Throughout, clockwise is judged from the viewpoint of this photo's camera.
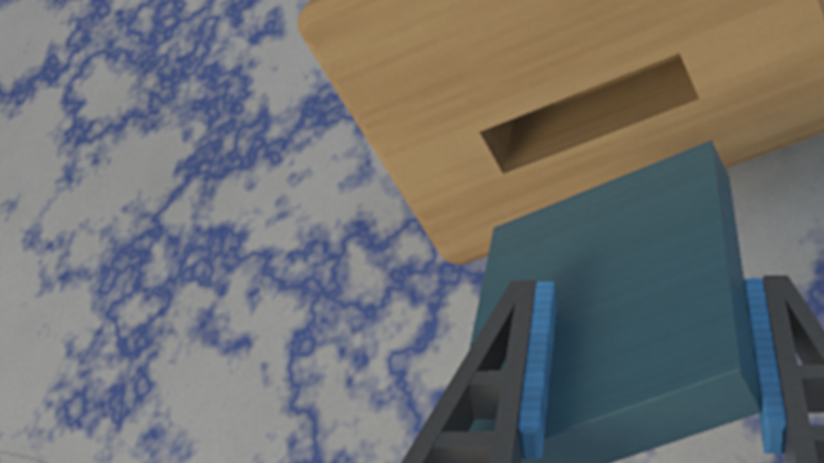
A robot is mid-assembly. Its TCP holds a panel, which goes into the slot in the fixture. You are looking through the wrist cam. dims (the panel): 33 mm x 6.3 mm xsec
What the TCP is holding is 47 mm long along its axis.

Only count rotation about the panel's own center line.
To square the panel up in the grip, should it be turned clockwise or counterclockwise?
clockwise
